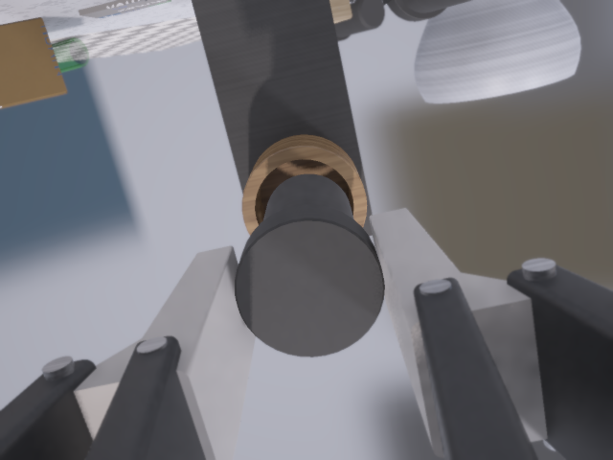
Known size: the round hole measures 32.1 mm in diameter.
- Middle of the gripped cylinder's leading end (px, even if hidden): (308, 214)
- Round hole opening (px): (304, 208)
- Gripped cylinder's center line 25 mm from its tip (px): (308, 238)
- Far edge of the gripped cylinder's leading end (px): (308, 248)
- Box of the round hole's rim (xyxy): [255, 159, 353, 254]
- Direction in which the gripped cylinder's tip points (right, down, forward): [0.00, -0.30, 0.95]
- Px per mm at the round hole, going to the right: 3.1
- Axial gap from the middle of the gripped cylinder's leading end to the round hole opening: 0.1 mm
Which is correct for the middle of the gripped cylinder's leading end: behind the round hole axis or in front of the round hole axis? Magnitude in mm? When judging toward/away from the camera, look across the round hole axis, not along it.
1.8 mm behind
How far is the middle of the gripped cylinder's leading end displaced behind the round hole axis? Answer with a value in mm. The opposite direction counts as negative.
1.8
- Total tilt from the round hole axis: 0°
